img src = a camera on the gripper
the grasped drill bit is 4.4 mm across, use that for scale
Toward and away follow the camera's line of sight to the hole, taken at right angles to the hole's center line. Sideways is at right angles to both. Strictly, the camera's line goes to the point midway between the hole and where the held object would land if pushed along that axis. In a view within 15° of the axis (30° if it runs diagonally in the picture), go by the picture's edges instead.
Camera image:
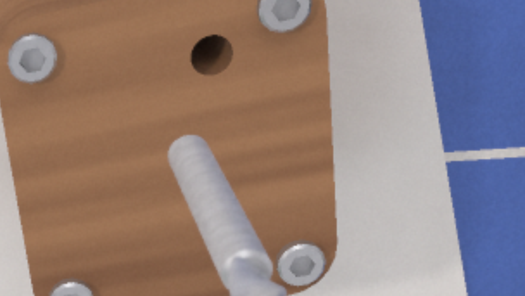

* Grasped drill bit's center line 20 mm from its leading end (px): [226, 231]

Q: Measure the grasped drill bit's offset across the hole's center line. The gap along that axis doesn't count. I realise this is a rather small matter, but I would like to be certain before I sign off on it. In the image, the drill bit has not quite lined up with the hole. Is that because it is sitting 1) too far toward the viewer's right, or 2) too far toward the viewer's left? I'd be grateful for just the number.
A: 2

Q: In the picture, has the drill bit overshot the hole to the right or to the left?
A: It has overshot to the left.
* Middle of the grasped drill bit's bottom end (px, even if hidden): [187, 152]
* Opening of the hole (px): [211, 55]
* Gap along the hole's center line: 38.7 mm
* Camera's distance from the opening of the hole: 17.0 cm
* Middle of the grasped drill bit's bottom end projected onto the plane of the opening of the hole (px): [142, 61]

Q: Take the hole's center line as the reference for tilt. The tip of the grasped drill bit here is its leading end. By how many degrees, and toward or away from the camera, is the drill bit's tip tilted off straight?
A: 3 degrees, toward the camera.

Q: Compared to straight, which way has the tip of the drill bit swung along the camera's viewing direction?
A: Toward the camera
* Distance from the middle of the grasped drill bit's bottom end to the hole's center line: 9.2 mm
